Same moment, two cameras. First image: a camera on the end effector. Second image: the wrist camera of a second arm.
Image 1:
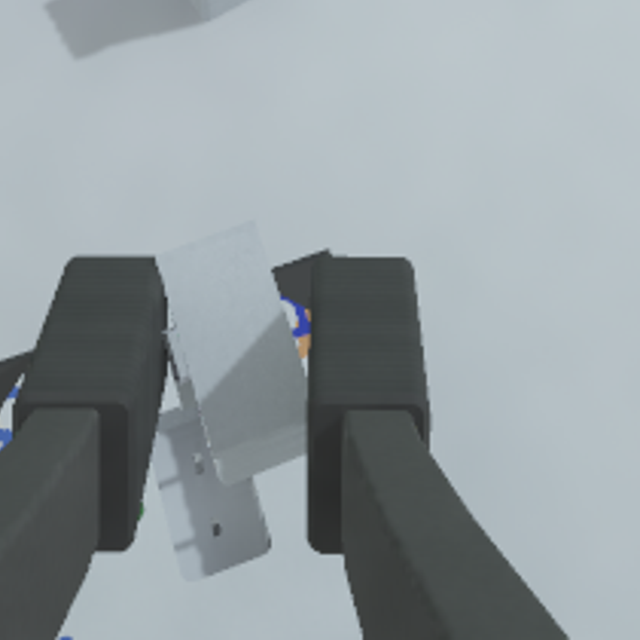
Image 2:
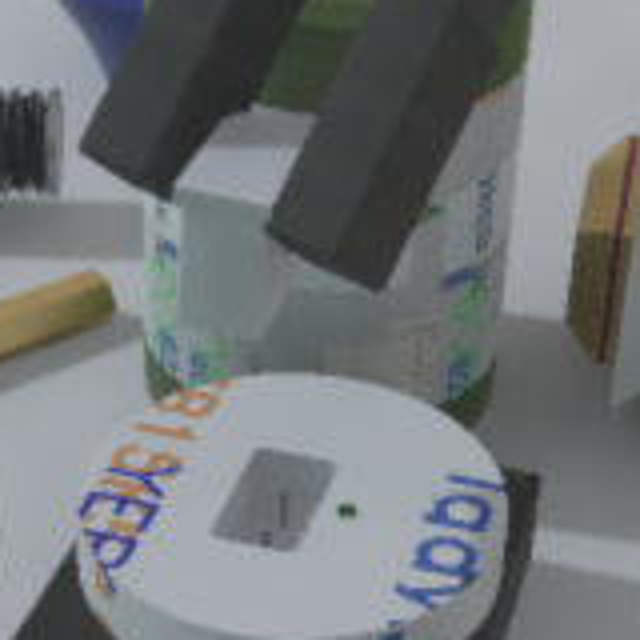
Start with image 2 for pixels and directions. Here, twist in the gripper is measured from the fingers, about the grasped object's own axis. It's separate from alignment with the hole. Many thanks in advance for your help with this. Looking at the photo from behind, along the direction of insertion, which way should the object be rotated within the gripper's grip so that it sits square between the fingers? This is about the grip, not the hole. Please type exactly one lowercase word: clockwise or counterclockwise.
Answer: clockwise

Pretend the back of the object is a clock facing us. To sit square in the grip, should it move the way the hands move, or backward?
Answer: It should move the way the hands move, 20°.

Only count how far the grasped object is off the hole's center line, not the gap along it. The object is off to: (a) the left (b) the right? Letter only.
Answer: a

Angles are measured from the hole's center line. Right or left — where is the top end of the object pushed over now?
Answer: It is pushed over to the right.

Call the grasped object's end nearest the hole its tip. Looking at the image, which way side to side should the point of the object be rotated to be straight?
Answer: Right

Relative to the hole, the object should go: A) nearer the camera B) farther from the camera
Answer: A

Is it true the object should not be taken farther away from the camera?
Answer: Yes

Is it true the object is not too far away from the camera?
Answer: No
